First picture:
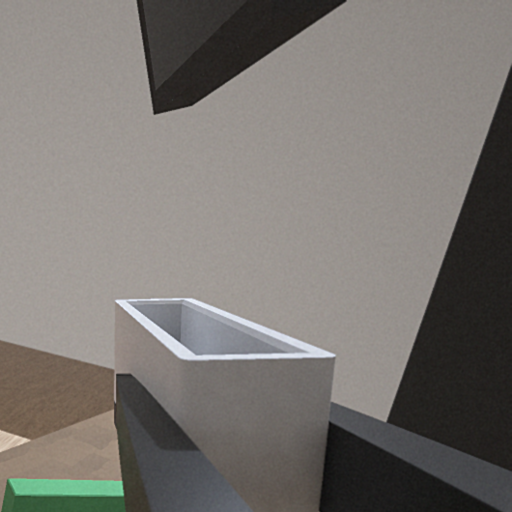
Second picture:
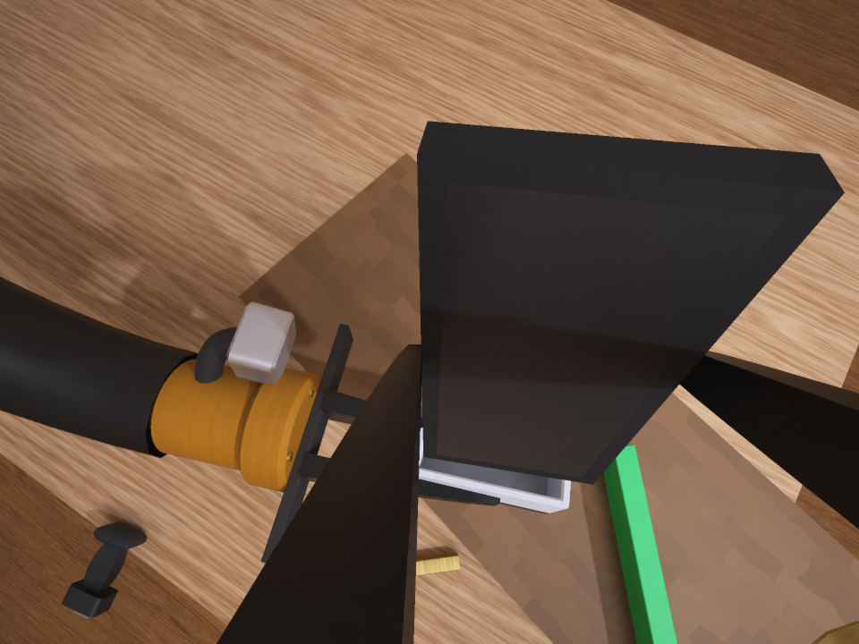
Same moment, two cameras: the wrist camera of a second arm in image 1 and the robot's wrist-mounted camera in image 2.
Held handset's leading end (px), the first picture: [219, 76]
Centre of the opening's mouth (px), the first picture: [188, 318]
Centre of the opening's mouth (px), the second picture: [491, 466]
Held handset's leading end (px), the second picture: [507, 457]
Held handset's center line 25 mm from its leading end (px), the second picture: [517, 430]
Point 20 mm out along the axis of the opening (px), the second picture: [497, 460]
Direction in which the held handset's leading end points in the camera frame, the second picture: [0.00, 0.61, 0.79]
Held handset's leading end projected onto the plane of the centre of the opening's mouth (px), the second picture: [490, 475]
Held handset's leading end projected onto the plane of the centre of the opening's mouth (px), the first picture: [207, 318]
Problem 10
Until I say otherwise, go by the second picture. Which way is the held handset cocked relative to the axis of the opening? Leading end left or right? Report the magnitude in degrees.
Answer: Right, 1 degree
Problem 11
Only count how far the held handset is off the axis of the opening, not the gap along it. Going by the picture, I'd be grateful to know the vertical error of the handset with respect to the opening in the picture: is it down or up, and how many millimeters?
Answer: Down, 4.2 mm
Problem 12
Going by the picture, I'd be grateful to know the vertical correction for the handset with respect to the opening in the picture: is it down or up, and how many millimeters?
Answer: Up, 4.2 mm
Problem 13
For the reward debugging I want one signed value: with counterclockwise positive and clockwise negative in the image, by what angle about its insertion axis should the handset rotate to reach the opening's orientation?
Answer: -2°
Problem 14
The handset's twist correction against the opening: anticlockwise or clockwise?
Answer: The twist correction is clockwise.
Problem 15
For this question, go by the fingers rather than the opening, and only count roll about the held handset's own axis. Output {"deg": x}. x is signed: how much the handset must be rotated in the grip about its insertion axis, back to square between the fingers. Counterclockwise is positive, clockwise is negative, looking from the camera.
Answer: {"deg": 9}
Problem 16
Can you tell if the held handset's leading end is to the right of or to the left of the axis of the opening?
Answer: Left
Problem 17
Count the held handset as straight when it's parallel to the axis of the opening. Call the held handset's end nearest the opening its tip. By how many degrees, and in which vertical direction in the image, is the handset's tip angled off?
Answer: 12° down
